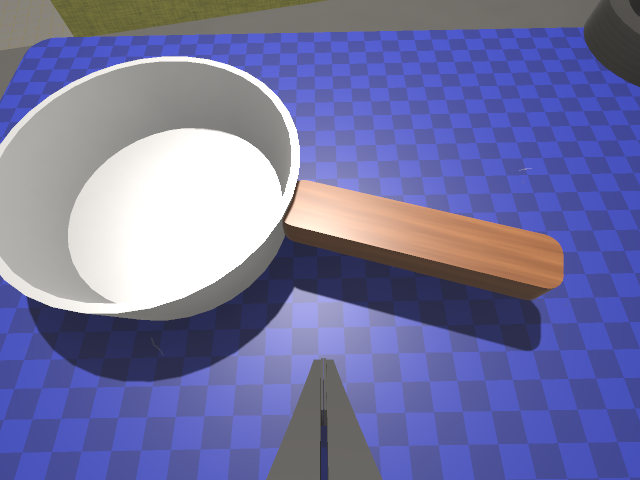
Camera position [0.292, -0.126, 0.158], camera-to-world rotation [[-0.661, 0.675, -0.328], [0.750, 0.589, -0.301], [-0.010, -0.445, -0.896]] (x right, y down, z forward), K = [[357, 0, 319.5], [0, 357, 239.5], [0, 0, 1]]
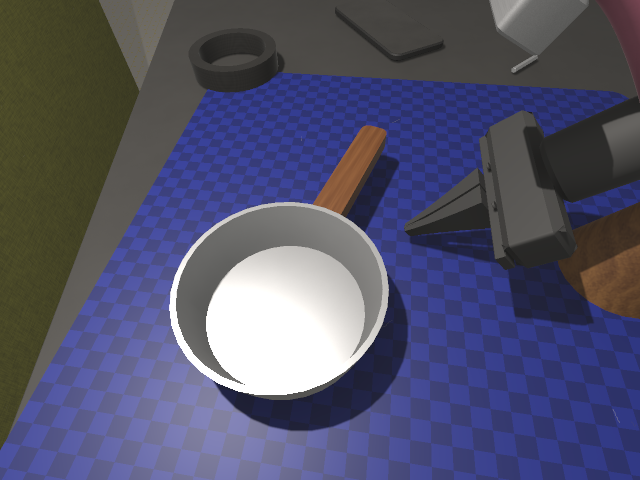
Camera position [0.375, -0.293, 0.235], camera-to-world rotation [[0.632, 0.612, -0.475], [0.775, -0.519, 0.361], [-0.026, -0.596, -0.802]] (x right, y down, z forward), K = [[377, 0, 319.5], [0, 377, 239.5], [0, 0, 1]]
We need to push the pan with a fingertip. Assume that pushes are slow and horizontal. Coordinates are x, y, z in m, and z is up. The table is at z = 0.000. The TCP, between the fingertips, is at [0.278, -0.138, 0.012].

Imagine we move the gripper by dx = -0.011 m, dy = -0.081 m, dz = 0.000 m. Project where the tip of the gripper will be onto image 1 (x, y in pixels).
[208, 227]

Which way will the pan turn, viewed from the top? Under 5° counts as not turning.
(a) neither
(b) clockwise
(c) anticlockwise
a

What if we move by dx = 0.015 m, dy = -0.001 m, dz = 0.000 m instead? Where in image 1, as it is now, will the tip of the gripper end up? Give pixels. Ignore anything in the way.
[296, 395]

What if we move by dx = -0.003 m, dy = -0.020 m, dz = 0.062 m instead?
[273, 268]

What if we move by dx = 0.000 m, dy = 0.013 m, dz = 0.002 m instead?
[349, 388]
